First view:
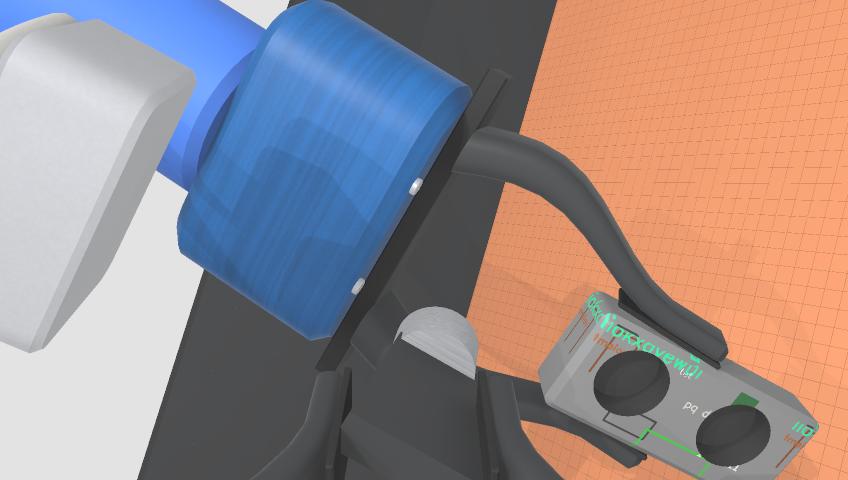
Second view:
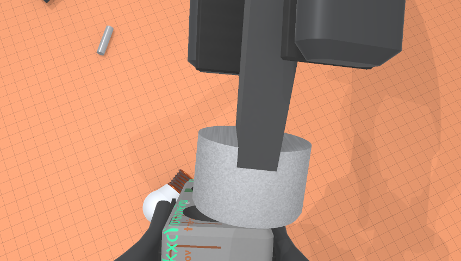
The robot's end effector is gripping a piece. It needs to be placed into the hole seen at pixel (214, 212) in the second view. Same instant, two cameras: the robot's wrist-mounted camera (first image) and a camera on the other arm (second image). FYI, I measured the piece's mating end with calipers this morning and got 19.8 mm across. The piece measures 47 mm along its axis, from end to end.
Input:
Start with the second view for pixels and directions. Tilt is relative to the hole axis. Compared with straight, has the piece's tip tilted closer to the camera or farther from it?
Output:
Farther from the camera.
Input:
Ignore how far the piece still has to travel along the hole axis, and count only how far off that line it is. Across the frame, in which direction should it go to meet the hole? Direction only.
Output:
left
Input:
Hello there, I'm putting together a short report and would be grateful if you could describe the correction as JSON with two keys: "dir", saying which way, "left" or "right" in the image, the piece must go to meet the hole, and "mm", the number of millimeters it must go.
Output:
{"dir": "left", "mm": 7.4}
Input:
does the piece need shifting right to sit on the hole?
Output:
no
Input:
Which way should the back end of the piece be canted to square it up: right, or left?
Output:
It should be canted left.
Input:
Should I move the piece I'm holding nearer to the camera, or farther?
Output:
I should move it farther.
